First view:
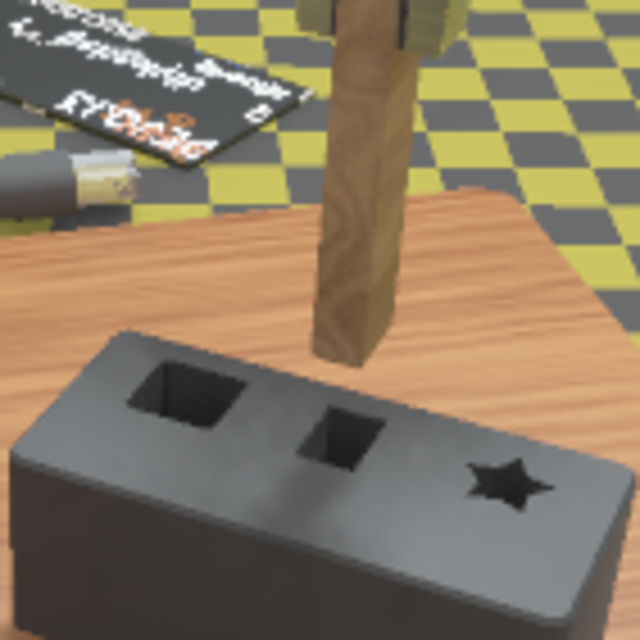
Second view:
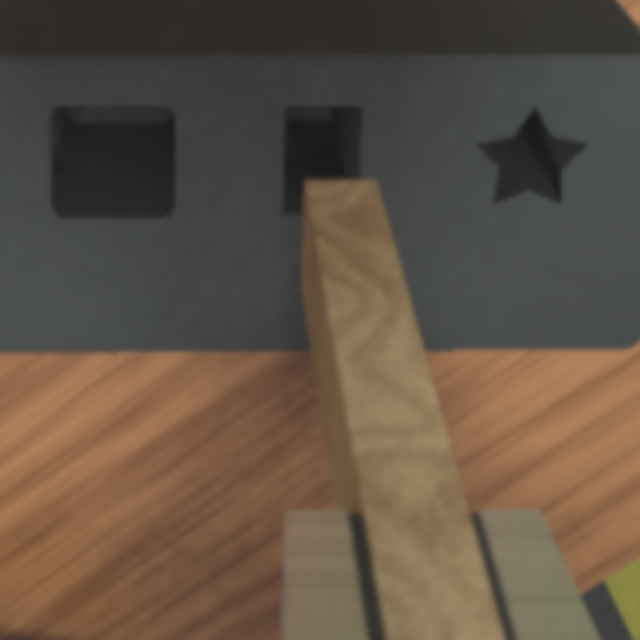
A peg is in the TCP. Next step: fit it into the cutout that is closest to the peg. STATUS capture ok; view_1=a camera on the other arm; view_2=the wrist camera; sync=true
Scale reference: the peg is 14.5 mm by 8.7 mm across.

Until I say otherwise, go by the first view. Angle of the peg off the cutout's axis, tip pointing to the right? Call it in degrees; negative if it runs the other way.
+1
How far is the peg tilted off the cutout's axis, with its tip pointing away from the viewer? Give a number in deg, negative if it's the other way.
+1
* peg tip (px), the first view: (351, 344)
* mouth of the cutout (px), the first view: (341, 437)
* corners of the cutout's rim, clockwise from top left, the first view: (330, 405), (386, 420), (353, 470), (295, 454)
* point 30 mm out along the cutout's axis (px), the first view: (357, 281)
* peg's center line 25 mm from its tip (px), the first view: (364, 207)
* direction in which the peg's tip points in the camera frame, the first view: [0.01, 0.79, 0.62]
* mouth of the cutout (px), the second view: (321, 161)
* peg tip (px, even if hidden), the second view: (337, 230)
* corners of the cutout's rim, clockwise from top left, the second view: (286, 107), (361, 107), (357, 214), (283, 214)
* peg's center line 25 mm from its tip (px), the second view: (364, 357)
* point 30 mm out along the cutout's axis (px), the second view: (351, 287)
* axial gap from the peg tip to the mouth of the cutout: 18 mm
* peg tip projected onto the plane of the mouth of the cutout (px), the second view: (321, 159)
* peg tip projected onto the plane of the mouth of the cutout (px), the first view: (341, 436)
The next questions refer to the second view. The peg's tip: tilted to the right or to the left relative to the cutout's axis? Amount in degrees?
right, 1 deg
